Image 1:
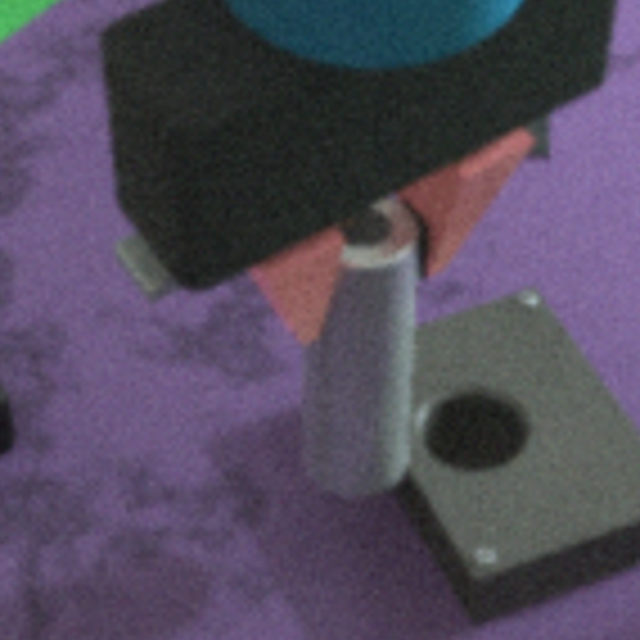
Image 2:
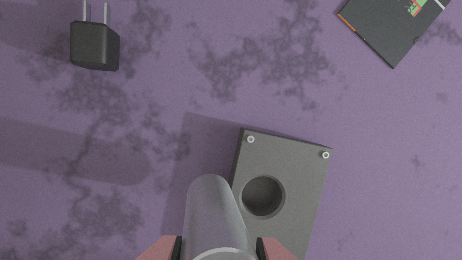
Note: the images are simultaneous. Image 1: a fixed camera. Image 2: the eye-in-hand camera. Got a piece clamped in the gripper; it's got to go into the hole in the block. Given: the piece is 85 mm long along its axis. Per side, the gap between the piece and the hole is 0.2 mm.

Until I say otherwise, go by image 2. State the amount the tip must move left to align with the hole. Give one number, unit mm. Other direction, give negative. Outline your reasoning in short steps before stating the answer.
Tip at (209, 195), hole at (262, 197)
Gap along the axis ≈ 7.7 mm
Pushed straight in, it lands at (209, 191)
Its miss has a component of 49.1 px left
Scale that way ≈ 1.42 px/mm
Offset = 49.1 / 1.42 = 34.6 mm
Answer: -34.6

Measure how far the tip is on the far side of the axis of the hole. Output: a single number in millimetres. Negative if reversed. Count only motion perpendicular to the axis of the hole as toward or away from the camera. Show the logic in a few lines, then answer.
Image 2: tip at (209, 195), hole at (262, 197)
Image 1: tip at (354, 457), hole at (472, 427)
Let g be the gap along the axis, d the offset away from image 2's camera, and s the offset to the right in image 2
s ≈ -34.7 mm
In image 2 it looks -18.3 mm out along the axis: 0.41 g + 0.89 d + 0.21 s = -18.3
In image 1 it looks -9.1 mm out along the axis: 0.67 g - 0.42 d + 0.61 s = -9.1
Solving: g = 8.0 mm, d = -16.0 mm
Answer: -16.0

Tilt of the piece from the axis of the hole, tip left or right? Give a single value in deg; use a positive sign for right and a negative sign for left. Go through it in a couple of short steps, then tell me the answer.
Tip at (209, 195)
50 mm back along its center line: (214, 234)
If it were straight, that would be at (209, 234)
The difference has a component of 5.3 px right
At about 2.18 px/mm, that's 5.3 / 2.18 = 2.4 mm
Its tail end leans asin(2.4 / 50) = 3° that way, so its tip points left
Answer: -3

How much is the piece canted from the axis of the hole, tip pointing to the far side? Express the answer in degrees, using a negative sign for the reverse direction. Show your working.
Tip at (209, 195)
50 mm back along its center line: (214, 234)
If it were straight, that would be at (209, 234)
The difference has a component of 1.7 px to the far side
At about 2.04 px/mm, that's 1.7 / 2.04 = 0.8 mm
Its tail end leans asin(0.8 / 50) = 1° that way, so its tip points to the near side
Answer: -1
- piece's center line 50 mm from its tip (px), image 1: (358, 327)
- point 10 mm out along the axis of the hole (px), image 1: (473, 403)
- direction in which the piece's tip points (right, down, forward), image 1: [0.00, 0.74, 0.67]
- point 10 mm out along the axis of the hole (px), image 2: (265, 203)
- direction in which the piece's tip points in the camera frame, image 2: [-0.14, -0.10, 0.99]
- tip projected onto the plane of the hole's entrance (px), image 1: (355, 476)

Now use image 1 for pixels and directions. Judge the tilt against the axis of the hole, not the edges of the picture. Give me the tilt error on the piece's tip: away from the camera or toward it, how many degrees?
Toward the camera, 2°
